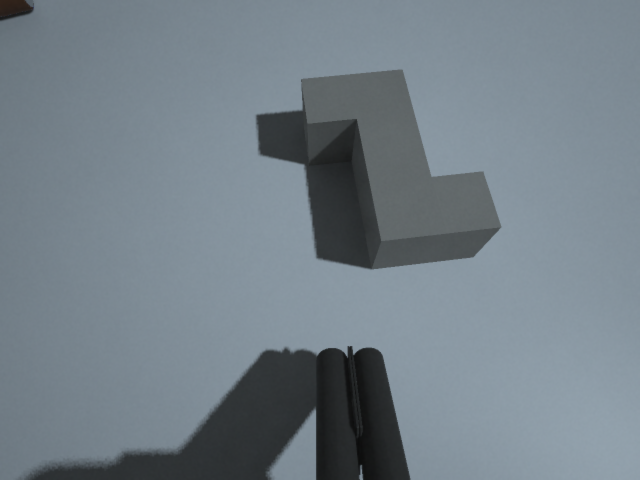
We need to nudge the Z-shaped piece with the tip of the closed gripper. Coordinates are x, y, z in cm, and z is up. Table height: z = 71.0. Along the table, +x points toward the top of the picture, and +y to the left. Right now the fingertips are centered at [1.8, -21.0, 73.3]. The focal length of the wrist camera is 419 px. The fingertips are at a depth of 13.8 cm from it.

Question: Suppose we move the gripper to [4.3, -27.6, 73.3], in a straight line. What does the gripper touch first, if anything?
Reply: Nothing

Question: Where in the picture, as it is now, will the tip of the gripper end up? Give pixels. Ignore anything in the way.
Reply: [534, 295]

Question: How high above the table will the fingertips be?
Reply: 2.3 cm

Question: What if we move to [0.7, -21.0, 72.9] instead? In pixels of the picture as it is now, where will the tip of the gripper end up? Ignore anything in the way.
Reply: [349, 403]

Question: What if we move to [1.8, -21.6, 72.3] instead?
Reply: [362, 370]

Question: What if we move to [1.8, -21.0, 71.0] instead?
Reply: [345, 373]
